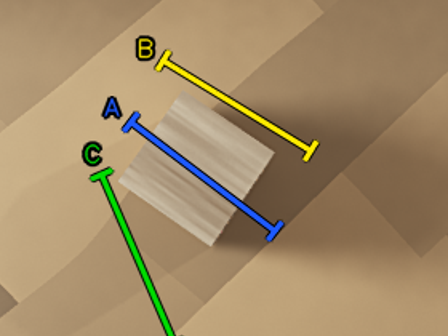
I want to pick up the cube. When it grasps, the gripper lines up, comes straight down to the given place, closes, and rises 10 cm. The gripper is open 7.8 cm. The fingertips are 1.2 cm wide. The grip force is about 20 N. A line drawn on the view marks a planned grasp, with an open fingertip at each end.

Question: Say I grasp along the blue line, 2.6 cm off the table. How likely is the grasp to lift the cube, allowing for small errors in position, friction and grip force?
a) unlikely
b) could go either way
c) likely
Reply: c
